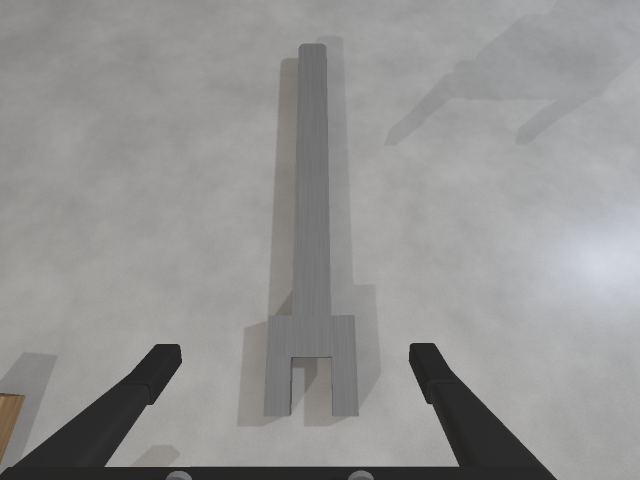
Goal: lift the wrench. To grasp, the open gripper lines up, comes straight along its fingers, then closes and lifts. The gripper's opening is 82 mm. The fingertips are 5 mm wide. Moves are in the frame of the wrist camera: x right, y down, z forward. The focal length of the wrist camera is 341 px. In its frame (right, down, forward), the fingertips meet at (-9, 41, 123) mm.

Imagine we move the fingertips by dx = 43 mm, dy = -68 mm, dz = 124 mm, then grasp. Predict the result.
A finger hits the wrench on the way in.

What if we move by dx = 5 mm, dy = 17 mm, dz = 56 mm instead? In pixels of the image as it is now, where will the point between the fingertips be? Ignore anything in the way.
(312, 349)
